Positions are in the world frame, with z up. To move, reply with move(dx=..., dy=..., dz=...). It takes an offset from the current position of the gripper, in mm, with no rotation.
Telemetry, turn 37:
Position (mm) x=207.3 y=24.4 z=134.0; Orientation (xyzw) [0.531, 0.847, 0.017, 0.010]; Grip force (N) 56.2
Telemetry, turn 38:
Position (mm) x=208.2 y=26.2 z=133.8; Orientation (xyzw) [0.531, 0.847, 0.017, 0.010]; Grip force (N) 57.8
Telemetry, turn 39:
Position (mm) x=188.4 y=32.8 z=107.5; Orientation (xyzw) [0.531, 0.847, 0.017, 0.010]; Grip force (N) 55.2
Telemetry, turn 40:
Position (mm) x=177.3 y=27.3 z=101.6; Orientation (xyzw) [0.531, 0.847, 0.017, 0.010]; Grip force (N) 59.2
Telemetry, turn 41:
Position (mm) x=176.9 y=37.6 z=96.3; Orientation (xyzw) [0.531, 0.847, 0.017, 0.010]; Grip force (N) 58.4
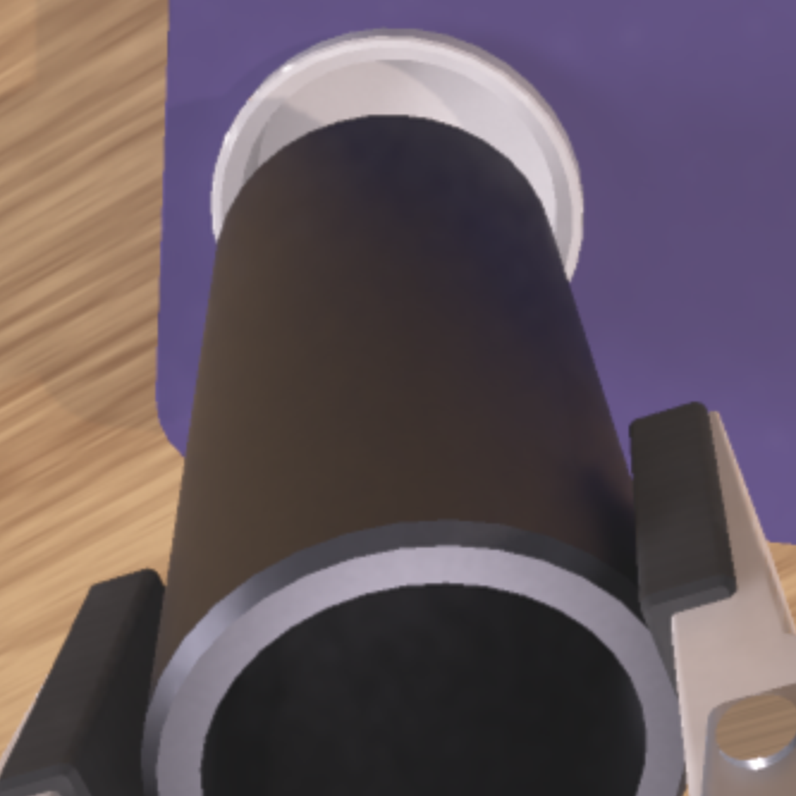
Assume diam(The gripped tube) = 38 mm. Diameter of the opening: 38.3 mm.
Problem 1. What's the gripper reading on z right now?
96.3
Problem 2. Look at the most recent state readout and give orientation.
[0.531, 0.847, 0.017, 0.010]
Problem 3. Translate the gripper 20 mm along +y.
move(dx=0.0, dy=20.0, dz=0.0)
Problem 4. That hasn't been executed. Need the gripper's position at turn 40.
x=177.3 y=27.3 z=101.6
